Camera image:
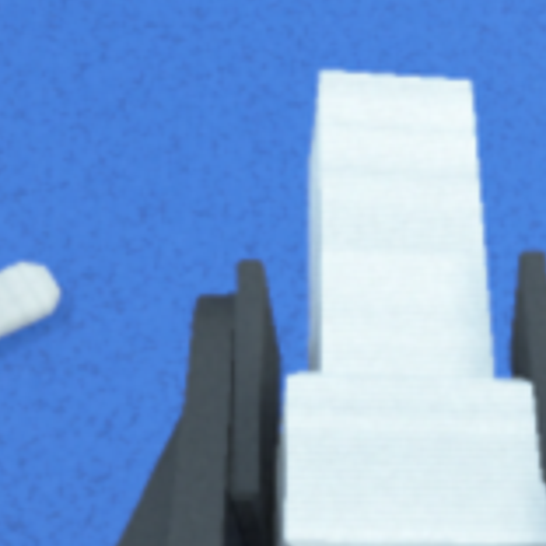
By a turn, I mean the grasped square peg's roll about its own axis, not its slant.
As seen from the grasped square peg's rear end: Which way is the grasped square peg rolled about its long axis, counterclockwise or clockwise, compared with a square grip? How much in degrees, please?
8° clockwise
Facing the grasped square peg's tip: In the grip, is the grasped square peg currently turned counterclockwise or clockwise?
Counterclockwise
